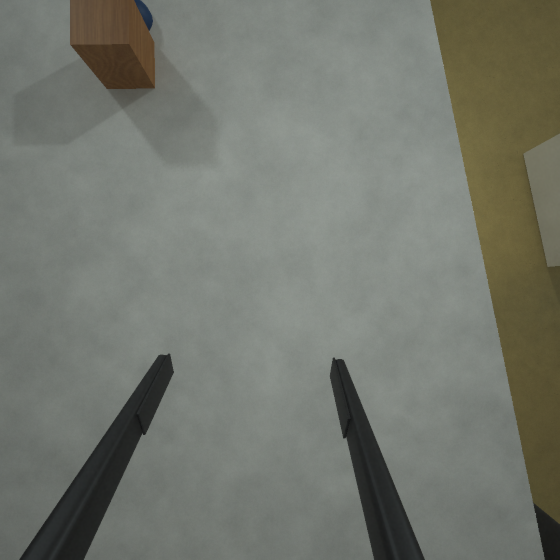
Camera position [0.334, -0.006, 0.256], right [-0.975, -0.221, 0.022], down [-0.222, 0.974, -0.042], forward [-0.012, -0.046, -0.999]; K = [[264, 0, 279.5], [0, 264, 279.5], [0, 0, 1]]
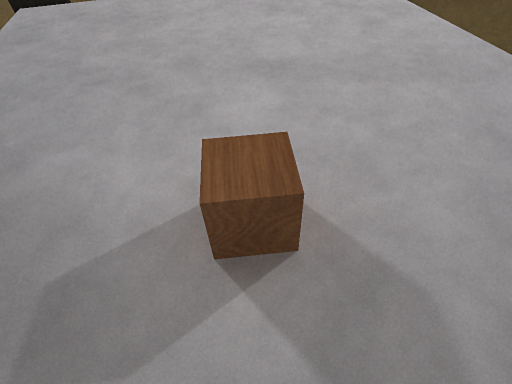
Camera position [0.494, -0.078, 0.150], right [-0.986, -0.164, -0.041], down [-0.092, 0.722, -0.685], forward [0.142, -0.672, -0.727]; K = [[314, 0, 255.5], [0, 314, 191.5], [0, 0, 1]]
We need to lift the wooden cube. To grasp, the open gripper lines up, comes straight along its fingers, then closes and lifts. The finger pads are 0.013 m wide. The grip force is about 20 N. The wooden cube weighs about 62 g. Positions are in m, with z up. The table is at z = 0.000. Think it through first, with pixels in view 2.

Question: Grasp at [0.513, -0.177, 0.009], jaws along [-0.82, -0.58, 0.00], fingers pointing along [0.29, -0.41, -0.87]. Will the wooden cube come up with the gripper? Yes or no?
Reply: Open fingertips: [192, 264] and [324, 208]
Their height above the table: 0.009 m
Way in: clear.
The fingers overlap it by 0.037 m from their tips.
Width at the pads: 0.049 m
Once gripped, the pads press on it about 10° from head-on.
Weight: about 62 g
Center of mass: [250, 195]
The pads can hold that.
Answer: Yes
